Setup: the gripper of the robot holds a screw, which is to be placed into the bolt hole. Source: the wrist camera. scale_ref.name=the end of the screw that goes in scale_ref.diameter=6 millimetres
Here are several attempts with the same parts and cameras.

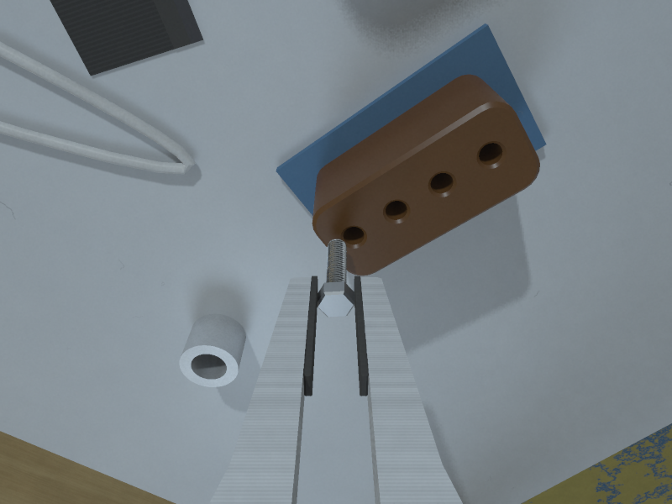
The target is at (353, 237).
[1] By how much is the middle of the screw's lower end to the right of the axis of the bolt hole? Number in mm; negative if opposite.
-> -5

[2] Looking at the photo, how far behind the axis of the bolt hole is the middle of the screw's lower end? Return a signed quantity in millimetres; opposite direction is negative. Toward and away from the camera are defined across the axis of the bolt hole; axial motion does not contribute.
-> 1

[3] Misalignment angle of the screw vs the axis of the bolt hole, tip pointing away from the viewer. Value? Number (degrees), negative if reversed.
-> -6
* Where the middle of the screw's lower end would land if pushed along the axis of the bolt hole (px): (337, 240)
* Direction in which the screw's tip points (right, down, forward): [0.02, -0.63, 0.78]

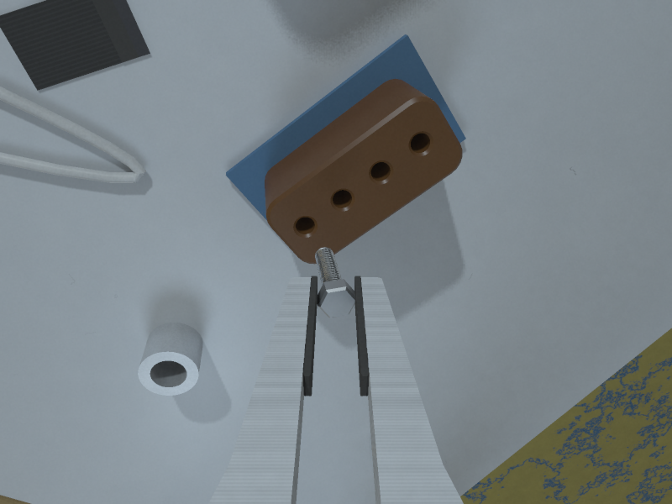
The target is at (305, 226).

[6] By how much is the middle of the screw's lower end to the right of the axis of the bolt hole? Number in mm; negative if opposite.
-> 4

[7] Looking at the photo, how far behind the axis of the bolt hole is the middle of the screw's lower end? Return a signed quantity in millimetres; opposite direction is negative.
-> 2

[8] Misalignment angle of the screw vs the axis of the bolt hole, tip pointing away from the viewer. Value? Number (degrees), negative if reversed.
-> -1
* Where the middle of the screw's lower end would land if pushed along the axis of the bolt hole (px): (317, 229)
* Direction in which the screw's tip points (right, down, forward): [-0.16, -0.50, 0.85]

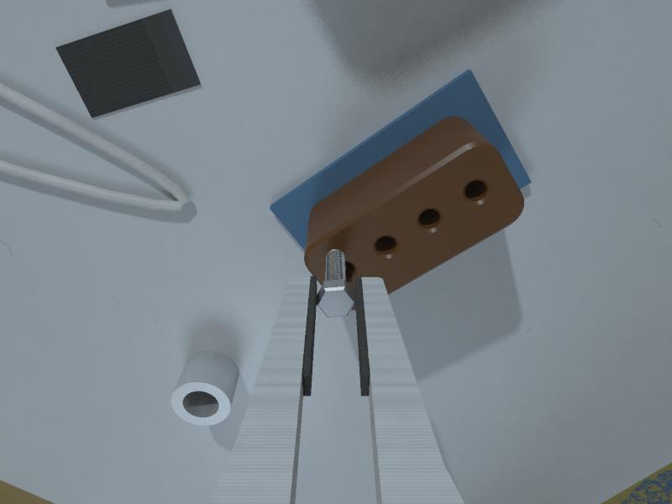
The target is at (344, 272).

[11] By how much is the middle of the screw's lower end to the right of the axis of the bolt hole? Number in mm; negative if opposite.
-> -3

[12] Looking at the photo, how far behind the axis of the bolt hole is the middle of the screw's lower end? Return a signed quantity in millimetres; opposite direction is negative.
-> -6

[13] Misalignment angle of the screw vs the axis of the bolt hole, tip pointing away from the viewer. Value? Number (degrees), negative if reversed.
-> 0
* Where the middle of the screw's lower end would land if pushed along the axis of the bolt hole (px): (335, 255)
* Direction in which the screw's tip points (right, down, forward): [-0.01, -0.47, 0.88]

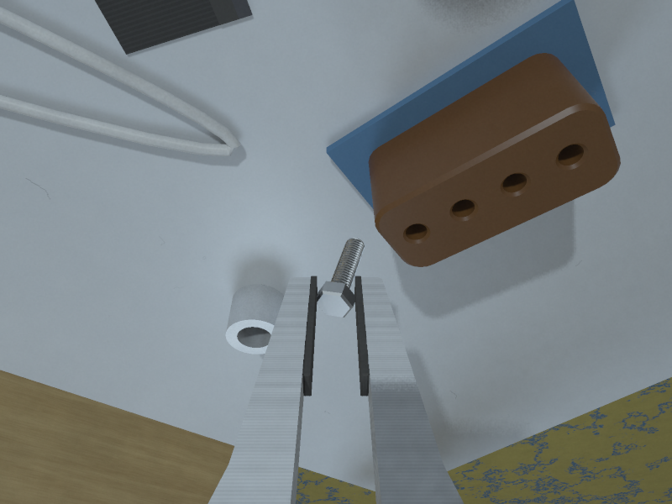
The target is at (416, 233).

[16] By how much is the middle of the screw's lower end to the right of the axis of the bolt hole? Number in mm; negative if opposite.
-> -19

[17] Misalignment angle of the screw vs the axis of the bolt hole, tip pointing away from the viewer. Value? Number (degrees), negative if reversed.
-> 4
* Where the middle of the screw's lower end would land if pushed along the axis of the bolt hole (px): (355, 240)
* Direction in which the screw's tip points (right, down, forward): [0.26, -0.65, 0.72]

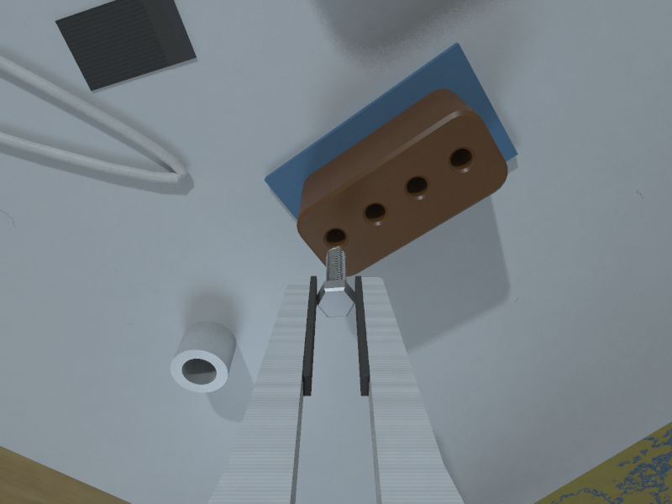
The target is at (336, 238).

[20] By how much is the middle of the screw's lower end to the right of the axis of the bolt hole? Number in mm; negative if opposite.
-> 0

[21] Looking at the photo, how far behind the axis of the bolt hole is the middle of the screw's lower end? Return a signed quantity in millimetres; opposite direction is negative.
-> 0

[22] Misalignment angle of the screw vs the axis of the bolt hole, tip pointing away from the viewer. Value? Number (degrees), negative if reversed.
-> 0
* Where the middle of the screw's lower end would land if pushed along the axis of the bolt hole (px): (336, 238)
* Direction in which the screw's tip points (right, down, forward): [0.00, -0.49, 0.87]

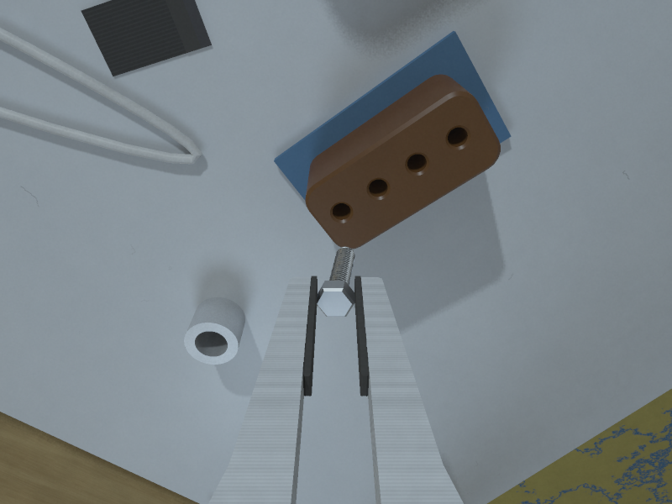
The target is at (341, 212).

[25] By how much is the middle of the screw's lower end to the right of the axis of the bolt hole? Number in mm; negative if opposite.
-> 1

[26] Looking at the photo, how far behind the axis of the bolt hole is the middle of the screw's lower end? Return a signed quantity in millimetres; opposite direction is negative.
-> 2

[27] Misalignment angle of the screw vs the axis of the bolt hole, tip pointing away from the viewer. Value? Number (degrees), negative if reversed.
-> -1
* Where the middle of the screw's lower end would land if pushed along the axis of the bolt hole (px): (344, 217)
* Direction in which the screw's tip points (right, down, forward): [0.13, -0.51, 0.85]

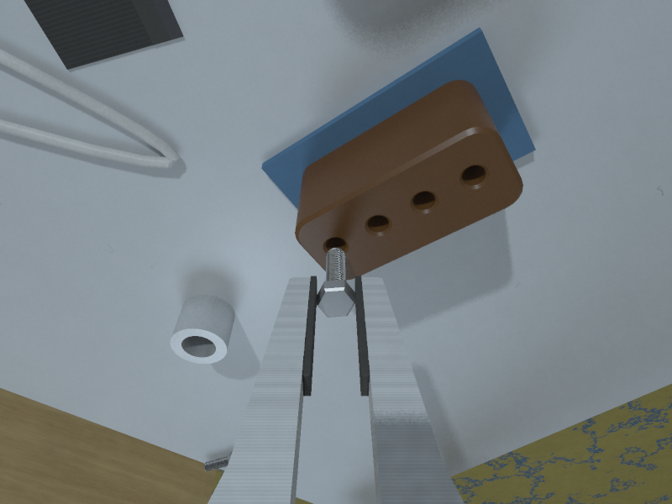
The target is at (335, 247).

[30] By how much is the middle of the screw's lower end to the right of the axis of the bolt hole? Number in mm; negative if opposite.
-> 0

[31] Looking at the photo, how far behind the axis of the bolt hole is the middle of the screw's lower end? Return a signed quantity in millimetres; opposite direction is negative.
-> 0

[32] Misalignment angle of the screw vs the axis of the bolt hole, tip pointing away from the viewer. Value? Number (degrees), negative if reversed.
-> 12
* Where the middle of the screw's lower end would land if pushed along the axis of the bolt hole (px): (336, 247)
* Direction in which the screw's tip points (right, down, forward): [0.00, -0.49, 0.87]

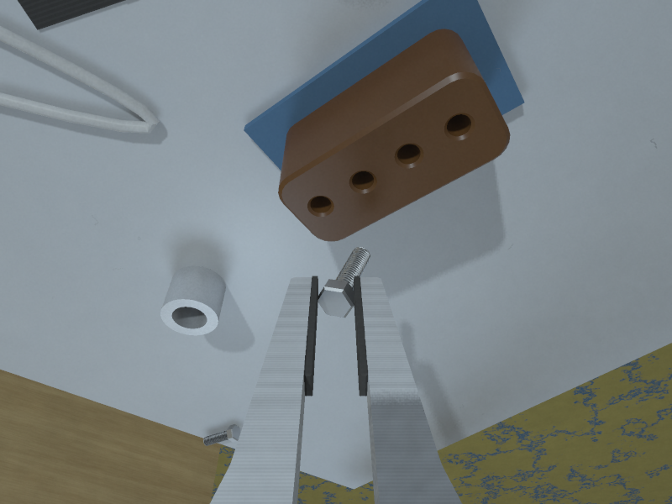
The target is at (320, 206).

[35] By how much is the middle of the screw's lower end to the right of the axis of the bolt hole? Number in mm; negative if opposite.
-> 12

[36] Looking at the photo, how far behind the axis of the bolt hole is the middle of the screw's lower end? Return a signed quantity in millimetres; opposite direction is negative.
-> 11

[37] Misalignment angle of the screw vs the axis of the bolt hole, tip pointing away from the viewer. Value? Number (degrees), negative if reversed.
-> 11
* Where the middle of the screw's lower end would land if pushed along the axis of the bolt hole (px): (360, 232)
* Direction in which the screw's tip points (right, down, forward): [0.33, -0.50, 0.80]
